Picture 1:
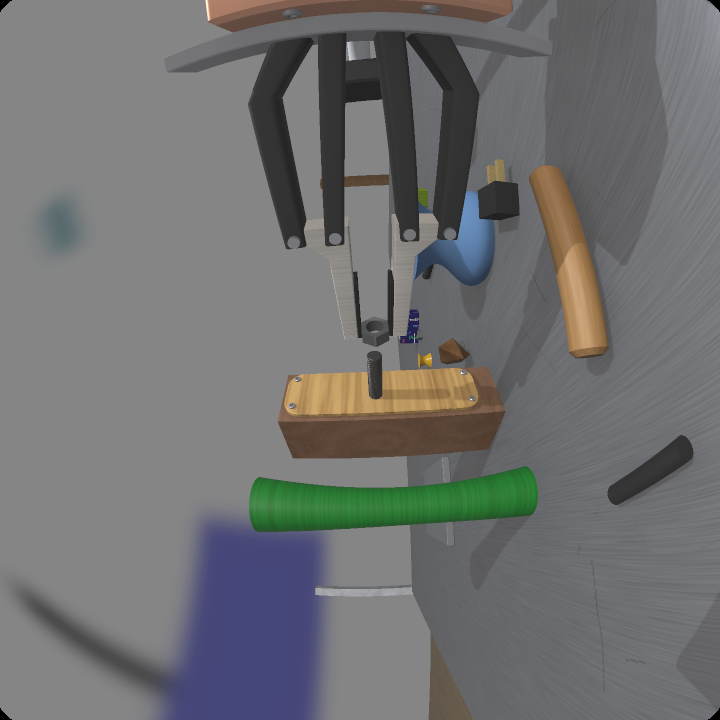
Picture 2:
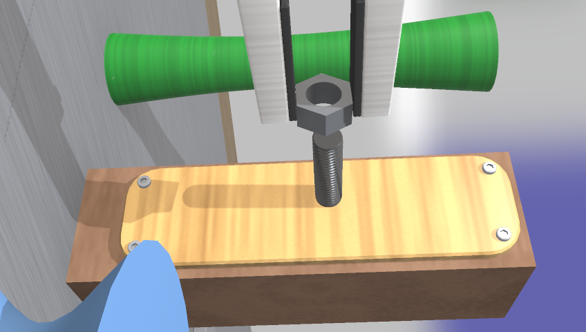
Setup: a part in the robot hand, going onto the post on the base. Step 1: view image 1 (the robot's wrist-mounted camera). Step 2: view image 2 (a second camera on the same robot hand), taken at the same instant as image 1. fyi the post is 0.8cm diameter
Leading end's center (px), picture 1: [375, 336]
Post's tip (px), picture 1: [374, 355]
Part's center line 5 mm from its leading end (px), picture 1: [375, 329]
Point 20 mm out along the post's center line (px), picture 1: [373, 322]
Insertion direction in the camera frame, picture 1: [0.06, 0.76, 0.65]
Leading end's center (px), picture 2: [323, 115]
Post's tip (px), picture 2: [327, 137]
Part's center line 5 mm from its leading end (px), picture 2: [323, 99]
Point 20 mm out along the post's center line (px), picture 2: [326, 85]
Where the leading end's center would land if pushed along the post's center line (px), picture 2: [324, 141]
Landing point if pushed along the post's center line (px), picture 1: [376, 353]

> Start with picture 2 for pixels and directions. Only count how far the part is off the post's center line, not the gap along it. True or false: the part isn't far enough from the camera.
True

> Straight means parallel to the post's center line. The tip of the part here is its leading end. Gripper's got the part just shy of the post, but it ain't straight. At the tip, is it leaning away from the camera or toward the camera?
Toward

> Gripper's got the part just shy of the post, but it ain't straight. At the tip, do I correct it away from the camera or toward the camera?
Away

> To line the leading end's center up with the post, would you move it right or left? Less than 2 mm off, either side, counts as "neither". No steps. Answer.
neither

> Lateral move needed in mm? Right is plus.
1 mm

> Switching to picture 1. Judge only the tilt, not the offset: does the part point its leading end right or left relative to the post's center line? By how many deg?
Right, 2°
